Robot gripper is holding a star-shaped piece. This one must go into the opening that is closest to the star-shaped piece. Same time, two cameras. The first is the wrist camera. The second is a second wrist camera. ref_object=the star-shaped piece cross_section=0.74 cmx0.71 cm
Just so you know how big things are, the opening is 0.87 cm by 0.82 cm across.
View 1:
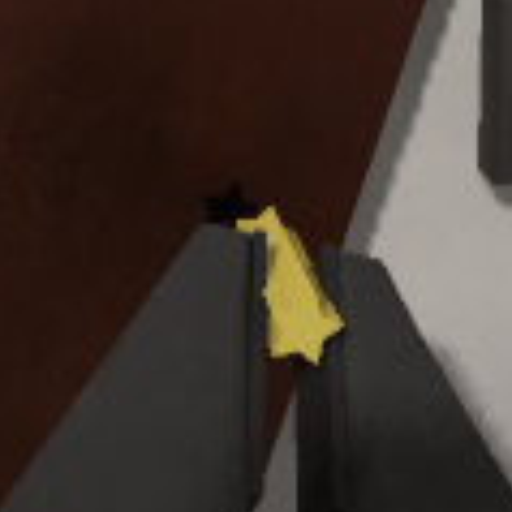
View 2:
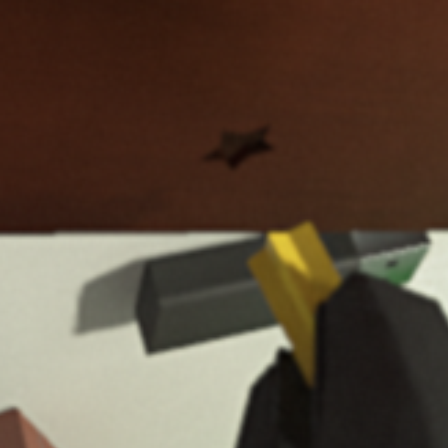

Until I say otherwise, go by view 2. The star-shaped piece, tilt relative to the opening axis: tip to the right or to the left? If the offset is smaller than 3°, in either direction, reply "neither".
Left
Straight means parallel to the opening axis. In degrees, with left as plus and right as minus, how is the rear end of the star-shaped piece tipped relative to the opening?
-8°
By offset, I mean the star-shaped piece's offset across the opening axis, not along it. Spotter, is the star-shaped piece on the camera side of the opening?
No
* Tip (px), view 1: (262, 235)
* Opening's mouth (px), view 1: (228, 211)
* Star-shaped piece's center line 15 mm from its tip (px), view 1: (283, 283)
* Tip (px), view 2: (282, 244)
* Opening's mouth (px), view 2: (240, 147)
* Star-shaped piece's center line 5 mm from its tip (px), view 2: (303, 285)
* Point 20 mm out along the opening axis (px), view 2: (300, 320)
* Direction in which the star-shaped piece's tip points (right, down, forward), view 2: [-0.48, -0.76, 0.44]
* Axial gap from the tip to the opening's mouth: 1.07 cm
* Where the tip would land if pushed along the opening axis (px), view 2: (251, 157)
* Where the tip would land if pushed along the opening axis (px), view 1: (245, 197)
